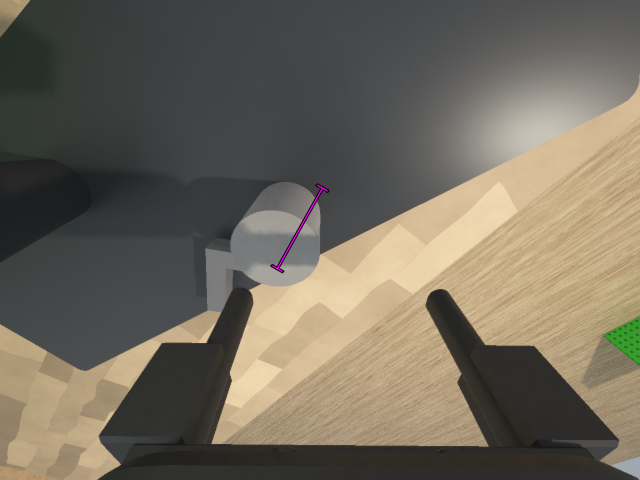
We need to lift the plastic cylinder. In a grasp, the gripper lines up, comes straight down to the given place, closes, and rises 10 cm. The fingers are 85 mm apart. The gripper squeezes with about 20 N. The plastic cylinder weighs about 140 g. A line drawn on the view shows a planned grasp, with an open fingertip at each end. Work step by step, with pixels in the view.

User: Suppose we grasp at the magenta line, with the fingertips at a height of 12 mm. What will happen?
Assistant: Open fingertips: [277, 268] and [322, 188]
Way in: a finger hits the L-shaped block at [279, 277].
Answer: A finger hits the L-shaped block on the way in.
